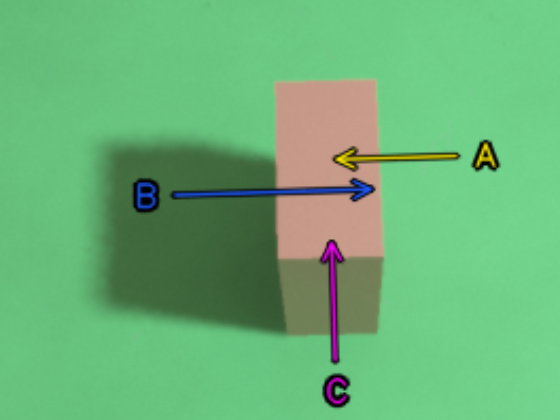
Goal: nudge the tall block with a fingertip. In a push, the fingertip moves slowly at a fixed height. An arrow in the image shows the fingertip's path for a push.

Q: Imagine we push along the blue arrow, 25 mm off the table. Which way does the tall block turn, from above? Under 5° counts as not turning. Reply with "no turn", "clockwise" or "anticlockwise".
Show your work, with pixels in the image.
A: The push goes from [174, 195] to [370, 189].
In the image, it goes mostly right.
The center of mass is at [329, 215]. Projected to the push's height, it's at [329, 228].
The push's line passes above the center of mass.
Pushing right, above the center of mass, turns it clockwise.
Answer: clockwise
